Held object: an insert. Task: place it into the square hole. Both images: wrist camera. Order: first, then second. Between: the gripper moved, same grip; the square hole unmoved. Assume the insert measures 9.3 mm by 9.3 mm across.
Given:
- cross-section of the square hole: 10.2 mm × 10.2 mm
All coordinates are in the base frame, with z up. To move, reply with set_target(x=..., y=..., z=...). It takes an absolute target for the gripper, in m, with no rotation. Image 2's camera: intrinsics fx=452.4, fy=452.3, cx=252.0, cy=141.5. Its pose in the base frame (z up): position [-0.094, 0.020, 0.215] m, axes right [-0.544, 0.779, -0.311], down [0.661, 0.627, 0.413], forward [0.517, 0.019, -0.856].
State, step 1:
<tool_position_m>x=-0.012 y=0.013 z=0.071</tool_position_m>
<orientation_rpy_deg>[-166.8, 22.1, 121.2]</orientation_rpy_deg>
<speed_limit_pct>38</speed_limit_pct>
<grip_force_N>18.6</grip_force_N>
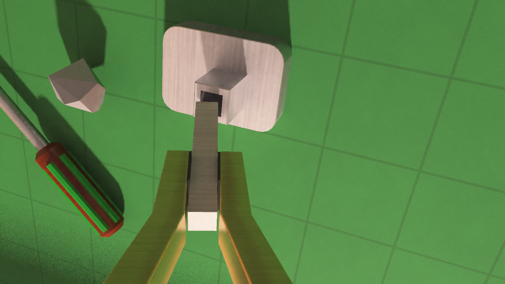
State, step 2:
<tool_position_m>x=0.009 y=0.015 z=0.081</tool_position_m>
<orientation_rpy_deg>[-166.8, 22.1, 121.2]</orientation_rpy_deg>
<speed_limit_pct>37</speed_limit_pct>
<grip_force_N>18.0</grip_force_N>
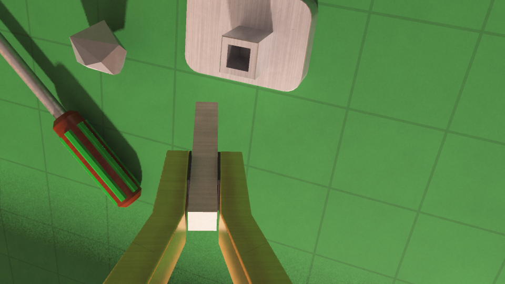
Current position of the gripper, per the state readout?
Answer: x=0.009 y=0.015 z=0.081
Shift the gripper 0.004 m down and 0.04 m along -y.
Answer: set_target(x=0.009, y=-0.025, z=0.077)
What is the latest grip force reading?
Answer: 18.0 N
